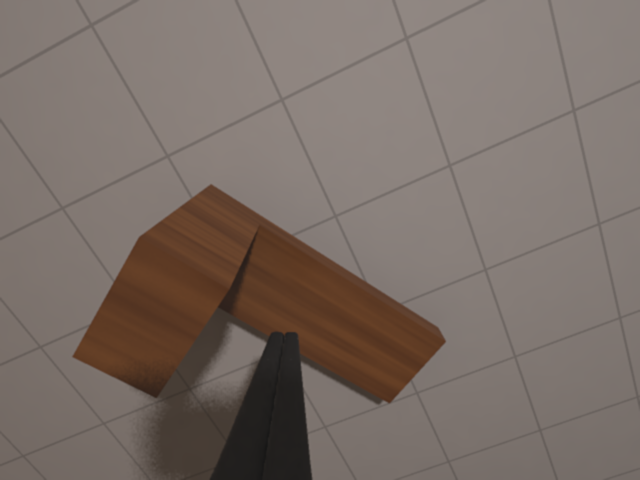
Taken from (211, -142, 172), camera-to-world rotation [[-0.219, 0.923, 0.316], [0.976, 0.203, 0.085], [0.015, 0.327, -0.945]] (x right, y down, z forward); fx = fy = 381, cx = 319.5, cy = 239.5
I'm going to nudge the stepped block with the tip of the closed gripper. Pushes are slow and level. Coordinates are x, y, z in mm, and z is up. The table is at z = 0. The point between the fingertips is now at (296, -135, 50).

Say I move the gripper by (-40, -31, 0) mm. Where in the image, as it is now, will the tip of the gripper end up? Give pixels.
(216, 231)

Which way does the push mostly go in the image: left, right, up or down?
up

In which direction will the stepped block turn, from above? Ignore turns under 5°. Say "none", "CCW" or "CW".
CCW
